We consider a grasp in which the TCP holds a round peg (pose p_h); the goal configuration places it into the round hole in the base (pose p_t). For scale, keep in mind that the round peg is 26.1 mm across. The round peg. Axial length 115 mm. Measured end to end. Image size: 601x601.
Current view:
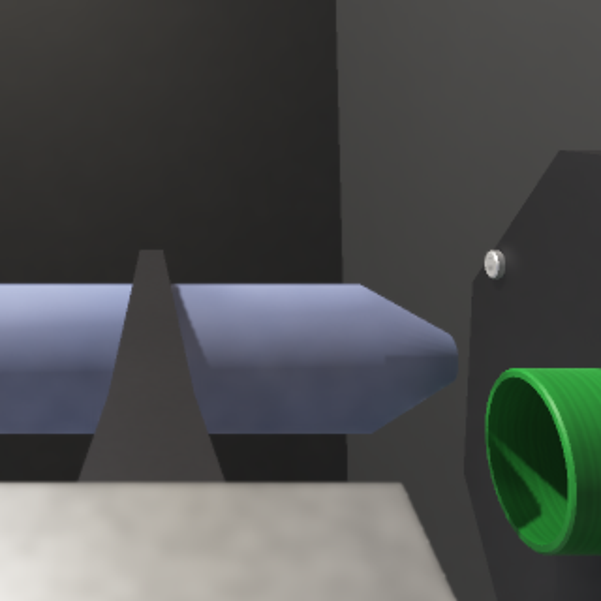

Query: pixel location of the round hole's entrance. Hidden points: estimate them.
(523, 457)

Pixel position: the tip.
(448, 357)

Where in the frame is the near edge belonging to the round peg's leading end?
(458, 356)

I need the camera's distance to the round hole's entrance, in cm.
14.6 cm

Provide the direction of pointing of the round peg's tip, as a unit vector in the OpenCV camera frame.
[1.00, 0.00, 0.00]

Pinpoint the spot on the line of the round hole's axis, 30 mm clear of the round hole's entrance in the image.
(345, 457)

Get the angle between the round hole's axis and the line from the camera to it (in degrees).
64.5

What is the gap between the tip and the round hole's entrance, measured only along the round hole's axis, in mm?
9.0

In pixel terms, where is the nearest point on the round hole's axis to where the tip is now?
(470, 457)

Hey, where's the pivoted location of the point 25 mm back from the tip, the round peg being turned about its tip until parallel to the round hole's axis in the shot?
(310, 357)

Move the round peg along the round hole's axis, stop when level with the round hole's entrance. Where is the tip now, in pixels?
(498, 357)

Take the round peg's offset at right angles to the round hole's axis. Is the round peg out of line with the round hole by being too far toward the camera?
No

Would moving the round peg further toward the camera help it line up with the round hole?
Yes

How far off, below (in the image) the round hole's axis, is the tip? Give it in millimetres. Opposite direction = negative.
-16.7

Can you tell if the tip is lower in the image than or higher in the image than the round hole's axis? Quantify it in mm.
16.7 mm higher
